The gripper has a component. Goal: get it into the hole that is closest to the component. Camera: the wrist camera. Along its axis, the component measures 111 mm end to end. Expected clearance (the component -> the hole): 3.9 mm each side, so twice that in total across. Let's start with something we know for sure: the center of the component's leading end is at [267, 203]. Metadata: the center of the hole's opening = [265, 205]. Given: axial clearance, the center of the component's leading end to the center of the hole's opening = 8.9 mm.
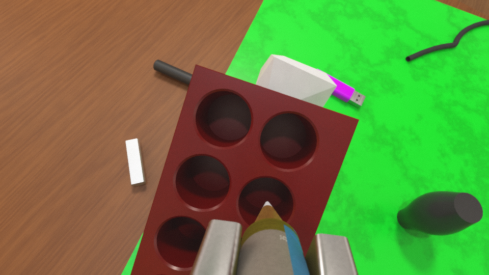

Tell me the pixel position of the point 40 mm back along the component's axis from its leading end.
[270, 253]
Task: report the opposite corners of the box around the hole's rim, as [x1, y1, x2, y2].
[238, 178, 293, 231]
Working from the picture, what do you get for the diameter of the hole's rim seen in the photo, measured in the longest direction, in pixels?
56 px
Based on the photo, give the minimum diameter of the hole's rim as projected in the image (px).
53 px
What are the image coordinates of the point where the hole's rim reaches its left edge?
[238, 206]
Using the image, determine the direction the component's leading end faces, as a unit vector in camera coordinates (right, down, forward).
[0.06, -0.10, 0.99]
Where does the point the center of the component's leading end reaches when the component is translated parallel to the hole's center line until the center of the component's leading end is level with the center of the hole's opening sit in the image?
[266, 196]
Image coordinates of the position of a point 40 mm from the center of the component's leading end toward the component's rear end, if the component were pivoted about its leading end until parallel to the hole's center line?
[271, 253]
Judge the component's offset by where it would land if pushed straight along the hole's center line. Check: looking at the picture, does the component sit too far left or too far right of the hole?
Too far right
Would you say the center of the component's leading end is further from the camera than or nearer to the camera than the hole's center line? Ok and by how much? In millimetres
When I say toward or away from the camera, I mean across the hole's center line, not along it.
nearer, 3.7 mm
